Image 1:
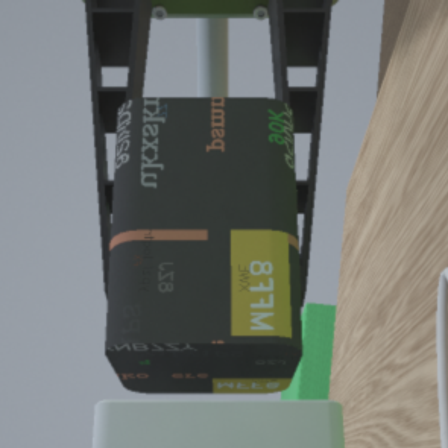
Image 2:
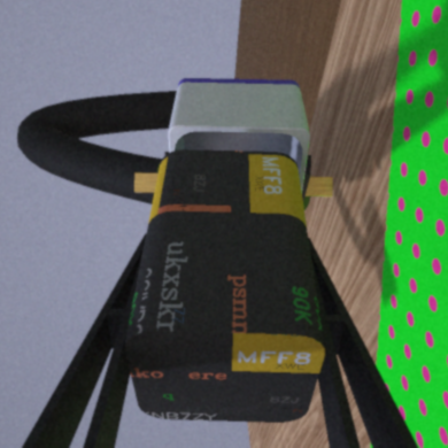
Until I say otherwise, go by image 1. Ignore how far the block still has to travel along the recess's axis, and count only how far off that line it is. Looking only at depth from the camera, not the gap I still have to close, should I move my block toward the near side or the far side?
Toward the near side.
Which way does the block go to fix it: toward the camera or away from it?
Toward the camera, 3.7 mm.
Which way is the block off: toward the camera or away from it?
Away from the camera, 3.7 mm.
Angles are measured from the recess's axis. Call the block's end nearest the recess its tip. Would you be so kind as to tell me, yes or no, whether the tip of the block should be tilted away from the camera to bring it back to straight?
No
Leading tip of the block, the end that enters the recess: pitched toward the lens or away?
Away
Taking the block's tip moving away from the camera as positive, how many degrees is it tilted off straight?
3°
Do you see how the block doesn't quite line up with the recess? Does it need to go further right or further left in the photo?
It needs to go further right.
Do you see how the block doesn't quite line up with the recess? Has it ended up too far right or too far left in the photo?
It's ended up too far left.
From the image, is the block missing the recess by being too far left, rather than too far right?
Yes
